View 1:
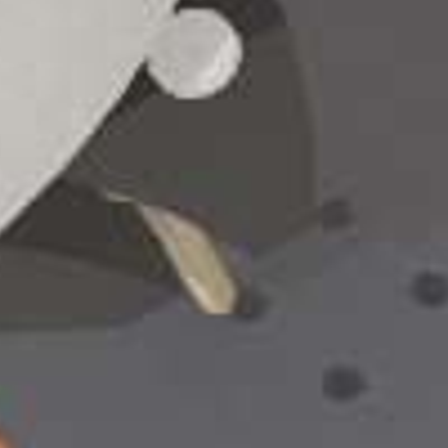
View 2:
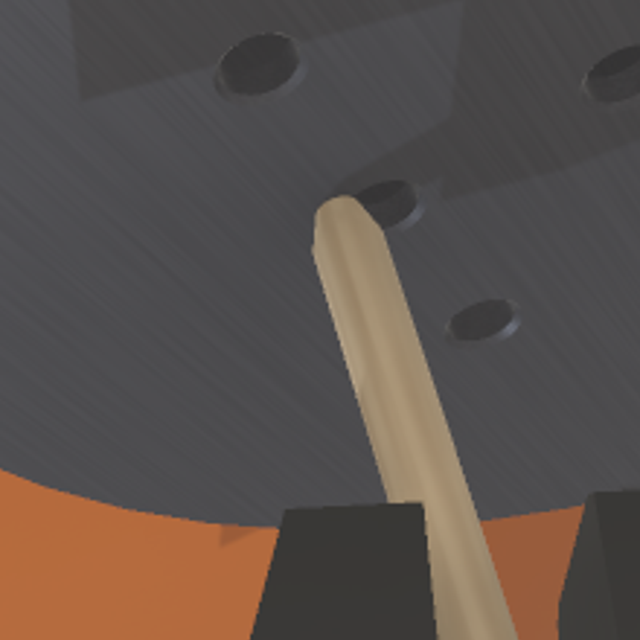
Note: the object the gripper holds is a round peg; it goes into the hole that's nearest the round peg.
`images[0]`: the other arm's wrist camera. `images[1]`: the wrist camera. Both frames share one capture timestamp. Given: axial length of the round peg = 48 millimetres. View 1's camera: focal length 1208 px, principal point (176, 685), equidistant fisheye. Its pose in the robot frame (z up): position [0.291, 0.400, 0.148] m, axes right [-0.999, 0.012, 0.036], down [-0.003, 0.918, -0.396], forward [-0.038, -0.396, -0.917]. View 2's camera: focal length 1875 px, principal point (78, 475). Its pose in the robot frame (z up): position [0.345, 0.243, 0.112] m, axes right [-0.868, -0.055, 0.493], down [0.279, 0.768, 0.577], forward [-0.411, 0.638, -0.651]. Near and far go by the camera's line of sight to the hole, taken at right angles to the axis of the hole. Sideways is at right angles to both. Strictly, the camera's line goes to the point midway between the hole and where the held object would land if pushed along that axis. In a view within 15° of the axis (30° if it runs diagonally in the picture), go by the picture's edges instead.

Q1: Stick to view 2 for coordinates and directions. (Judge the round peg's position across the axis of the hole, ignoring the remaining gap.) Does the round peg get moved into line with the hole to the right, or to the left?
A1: right
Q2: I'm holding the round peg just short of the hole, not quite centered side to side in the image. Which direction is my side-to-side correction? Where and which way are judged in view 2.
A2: Rightward.
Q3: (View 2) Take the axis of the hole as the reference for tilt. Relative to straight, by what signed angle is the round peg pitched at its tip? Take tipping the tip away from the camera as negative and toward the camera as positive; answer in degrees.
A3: +2°
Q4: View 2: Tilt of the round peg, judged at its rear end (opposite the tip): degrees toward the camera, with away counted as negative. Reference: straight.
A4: -2°
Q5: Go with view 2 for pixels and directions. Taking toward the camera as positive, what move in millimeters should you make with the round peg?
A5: -2 mm
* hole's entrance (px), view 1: (247, 303)
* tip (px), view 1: (222, 303)
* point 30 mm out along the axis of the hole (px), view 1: (182, 183)
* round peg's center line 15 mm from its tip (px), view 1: (191, 254)
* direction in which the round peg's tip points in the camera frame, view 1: [0.26, 0.08, 0.96]
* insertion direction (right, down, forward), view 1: [0.26, 0.11, 0.96]
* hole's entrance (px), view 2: (383, 211)
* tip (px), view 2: (337, 211)
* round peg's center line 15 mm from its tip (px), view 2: (403, 417)
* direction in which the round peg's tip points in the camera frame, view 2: [-0.17, -0.84, 0.51]
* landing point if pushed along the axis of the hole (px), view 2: (337, 208)
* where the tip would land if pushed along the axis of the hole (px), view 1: (222, 304)
